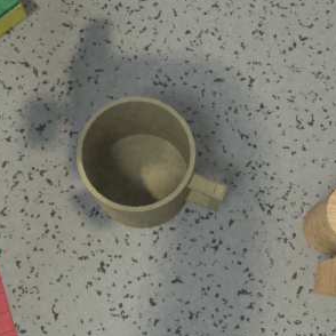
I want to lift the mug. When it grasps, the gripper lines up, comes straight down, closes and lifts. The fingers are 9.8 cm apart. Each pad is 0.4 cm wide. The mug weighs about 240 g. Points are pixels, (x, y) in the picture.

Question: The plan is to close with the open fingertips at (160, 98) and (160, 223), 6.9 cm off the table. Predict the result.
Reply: It's held firmly, and lifts cleanly.
